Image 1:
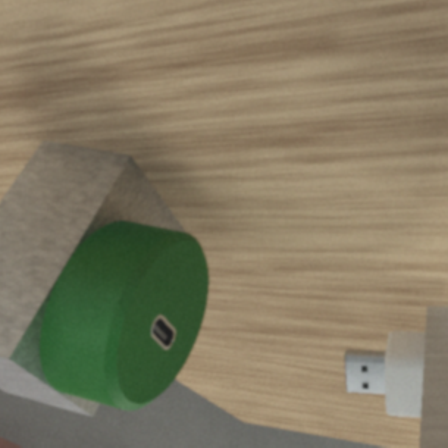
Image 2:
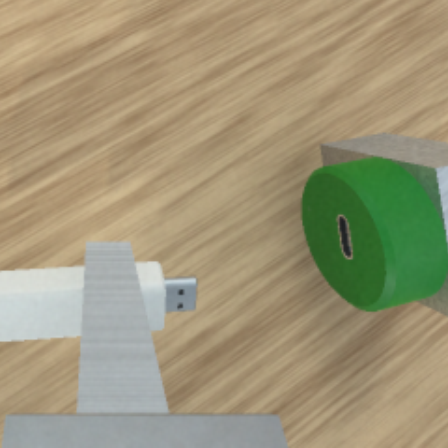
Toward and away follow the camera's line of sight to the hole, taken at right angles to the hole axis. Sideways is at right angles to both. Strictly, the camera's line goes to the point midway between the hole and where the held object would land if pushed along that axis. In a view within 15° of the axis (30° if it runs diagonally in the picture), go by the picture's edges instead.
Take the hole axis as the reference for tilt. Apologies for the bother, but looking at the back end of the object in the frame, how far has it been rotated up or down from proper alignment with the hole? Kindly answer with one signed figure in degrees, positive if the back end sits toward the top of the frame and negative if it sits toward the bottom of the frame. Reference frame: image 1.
+9.4°
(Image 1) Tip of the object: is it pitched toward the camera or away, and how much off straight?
Toward, 7.2°
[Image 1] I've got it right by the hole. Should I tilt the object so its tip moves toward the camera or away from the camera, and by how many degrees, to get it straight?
Tip away from the camera, 7.2°
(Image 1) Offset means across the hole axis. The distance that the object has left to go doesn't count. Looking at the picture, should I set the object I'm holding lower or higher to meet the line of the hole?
lower
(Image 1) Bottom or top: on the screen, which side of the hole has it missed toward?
top
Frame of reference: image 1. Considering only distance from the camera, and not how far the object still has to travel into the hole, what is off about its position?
It is too close to the camera
